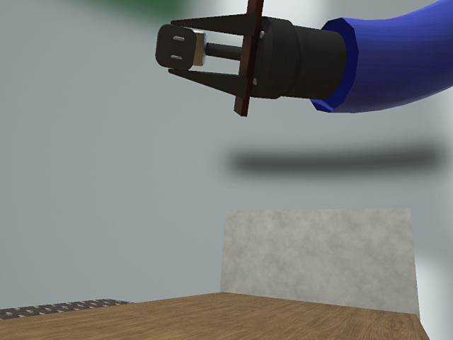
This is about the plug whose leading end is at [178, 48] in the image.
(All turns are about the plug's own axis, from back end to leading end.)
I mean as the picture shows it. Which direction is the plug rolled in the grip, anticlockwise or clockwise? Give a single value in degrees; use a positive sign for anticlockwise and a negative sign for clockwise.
-4
